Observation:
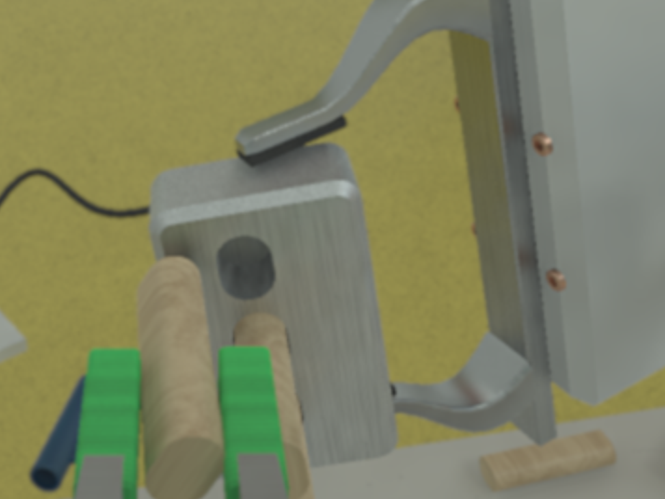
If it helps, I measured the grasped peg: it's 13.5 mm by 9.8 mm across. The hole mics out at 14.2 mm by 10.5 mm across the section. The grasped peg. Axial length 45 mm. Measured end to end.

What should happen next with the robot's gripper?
Tilt the grasped peg's rear end 3.4° left, pivoting on its tip. Roll it 41.6° counterclockwise, as seen from its rear end. Shift the grasped peg 14.5 mm right and 0.7 mm closer to the camera. Then slide it straight in.

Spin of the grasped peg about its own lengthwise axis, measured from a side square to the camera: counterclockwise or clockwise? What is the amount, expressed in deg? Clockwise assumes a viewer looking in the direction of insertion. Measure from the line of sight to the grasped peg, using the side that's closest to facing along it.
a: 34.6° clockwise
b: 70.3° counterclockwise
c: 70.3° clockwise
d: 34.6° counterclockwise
a

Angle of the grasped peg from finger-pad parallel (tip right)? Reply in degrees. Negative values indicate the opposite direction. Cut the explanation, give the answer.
-3.3

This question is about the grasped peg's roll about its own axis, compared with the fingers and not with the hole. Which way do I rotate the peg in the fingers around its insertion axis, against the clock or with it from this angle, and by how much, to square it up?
Against the clock, 30.9°

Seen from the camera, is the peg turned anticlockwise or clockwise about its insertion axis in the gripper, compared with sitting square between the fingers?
Clockwise
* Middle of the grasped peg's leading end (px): (168, 286)
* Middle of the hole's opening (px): (245, 268)
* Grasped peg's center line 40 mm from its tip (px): (183, 445)
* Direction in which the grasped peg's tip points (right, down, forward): [-0.06, -0.39, 0.92]
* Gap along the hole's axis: 3.7 mm
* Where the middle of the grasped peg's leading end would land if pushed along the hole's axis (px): (168, 275)
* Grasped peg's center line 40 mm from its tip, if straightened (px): (166, 443)
